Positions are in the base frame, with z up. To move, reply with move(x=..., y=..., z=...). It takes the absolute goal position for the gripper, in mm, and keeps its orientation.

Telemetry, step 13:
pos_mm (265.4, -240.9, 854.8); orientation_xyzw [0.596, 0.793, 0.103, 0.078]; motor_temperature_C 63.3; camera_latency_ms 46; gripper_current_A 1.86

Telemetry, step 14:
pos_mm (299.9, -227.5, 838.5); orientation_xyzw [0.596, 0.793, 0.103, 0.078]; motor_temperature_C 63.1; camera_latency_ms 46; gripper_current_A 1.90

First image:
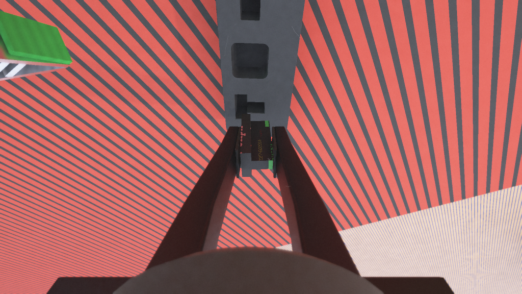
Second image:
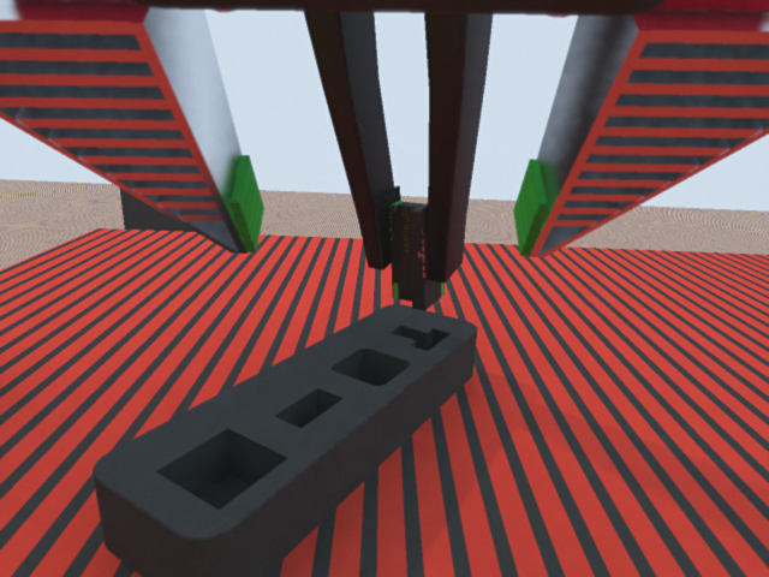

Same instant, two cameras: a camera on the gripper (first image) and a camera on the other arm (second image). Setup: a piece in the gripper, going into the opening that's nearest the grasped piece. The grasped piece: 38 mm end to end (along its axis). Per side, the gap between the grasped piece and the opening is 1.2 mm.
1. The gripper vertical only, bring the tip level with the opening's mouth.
move(x=299.9, y=-227.5, z=825.4)

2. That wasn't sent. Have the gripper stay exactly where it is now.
move(x=299.9, y=-227.5, z=838.5)

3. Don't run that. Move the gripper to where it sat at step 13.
move(x=265.4, y=-240.9, z=854.8)
